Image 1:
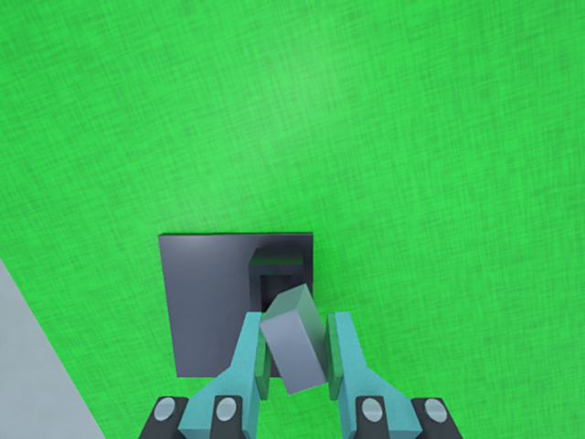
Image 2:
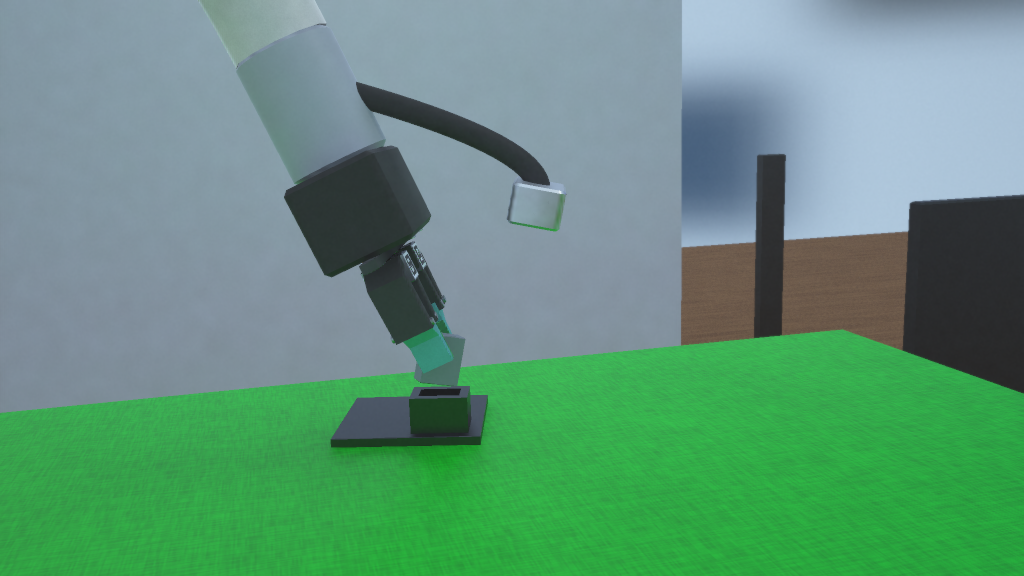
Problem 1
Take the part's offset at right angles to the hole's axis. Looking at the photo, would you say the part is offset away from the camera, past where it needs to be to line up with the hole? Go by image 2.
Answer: No
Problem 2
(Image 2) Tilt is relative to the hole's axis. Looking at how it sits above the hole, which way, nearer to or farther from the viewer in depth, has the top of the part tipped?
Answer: Away from the viewer
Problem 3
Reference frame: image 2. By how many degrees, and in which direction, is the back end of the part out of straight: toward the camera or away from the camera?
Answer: 7°, away from the camera
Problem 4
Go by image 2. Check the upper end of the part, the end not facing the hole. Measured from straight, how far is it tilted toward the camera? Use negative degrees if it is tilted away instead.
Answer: -7°
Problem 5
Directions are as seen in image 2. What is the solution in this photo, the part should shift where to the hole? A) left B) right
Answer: B
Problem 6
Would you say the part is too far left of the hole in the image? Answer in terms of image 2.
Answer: Yes
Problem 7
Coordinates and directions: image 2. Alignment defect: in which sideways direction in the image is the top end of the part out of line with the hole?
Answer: Right
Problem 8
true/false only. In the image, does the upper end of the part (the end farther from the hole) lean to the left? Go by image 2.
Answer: false
